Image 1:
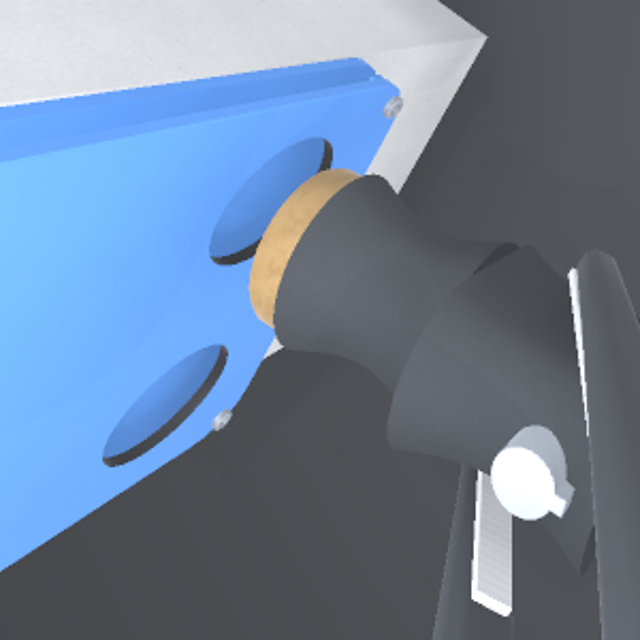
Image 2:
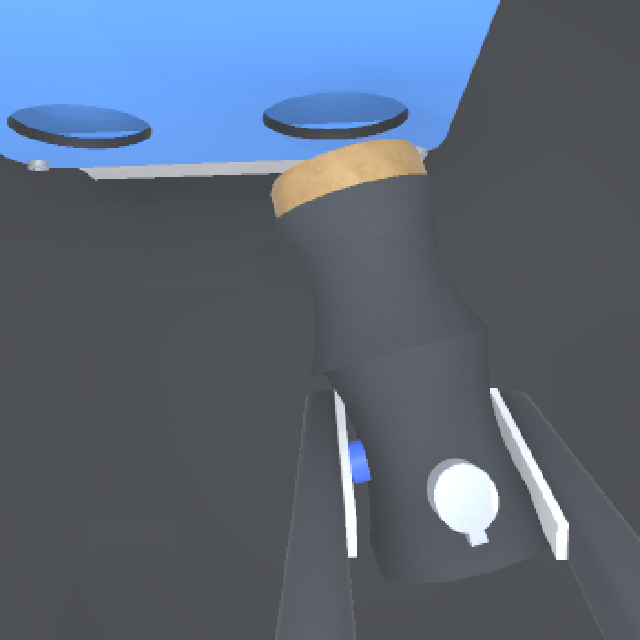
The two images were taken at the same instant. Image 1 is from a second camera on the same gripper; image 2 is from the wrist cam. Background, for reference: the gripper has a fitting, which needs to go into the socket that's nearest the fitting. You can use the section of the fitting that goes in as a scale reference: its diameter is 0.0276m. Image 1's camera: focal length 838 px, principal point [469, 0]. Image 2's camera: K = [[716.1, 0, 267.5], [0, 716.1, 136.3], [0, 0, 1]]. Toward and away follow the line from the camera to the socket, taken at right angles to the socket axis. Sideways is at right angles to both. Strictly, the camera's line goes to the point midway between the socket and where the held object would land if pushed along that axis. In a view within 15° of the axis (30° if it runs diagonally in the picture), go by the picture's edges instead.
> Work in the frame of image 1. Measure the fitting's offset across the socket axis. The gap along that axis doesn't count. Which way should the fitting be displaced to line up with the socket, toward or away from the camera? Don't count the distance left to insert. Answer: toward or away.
away

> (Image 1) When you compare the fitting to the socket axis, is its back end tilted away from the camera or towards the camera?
towards

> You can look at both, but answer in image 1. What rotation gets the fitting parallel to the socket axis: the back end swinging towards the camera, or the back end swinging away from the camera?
away

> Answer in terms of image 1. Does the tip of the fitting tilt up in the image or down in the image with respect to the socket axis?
down
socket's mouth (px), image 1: [274, 201]
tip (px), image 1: [306, 242]
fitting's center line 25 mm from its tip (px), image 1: [429, 313]
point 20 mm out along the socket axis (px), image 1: [354, 276]
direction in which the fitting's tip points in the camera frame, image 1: [-0.84, -0.31, 0.44]
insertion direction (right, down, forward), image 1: [-0.75, -0.54, 0.38]
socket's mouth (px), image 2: [335, 118]
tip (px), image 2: [342, 168]
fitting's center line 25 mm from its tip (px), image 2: [384, 305]
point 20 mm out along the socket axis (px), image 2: [338, 222]
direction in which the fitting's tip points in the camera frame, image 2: [-0.25, -0.91, 0.32]
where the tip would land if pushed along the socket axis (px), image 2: [340, 111]
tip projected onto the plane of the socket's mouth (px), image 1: [263, 201]
